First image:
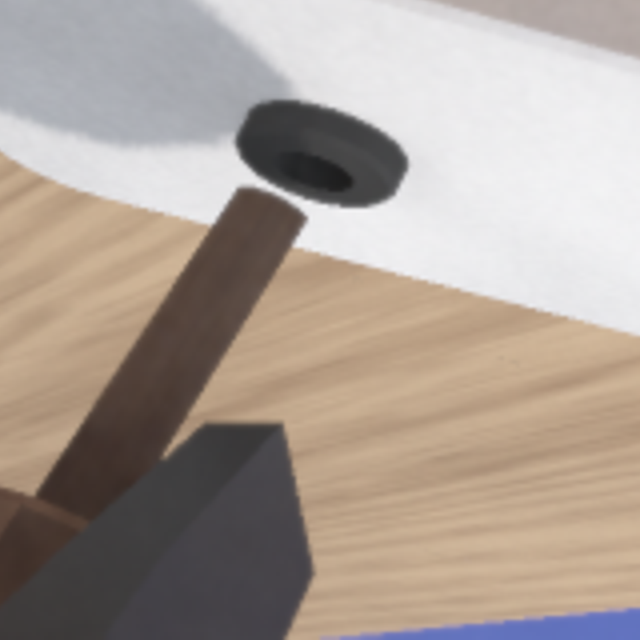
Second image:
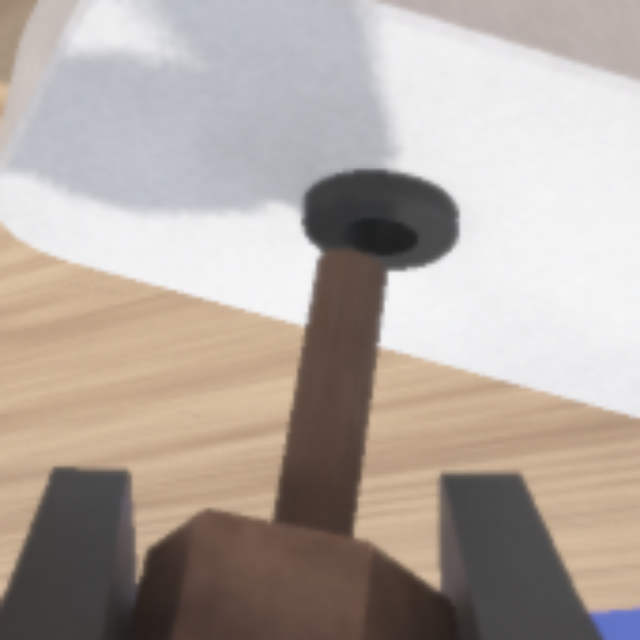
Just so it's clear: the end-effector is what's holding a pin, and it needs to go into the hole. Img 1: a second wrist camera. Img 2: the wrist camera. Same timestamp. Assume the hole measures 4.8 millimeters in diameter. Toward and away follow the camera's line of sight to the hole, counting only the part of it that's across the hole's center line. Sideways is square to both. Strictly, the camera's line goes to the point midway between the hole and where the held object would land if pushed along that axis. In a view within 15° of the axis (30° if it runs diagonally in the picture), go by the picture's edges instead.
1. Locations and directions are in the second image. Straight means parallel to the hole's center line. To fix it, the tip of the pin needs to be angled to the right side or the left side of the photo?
It needs to be angled to the left side.

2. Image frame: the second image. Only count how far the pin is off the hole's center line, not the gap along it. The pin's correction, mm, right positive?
1.7 mm

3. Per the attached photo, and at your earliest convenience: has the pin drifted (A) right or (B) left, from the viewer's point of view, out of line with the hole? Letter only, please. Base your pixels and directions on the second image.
B
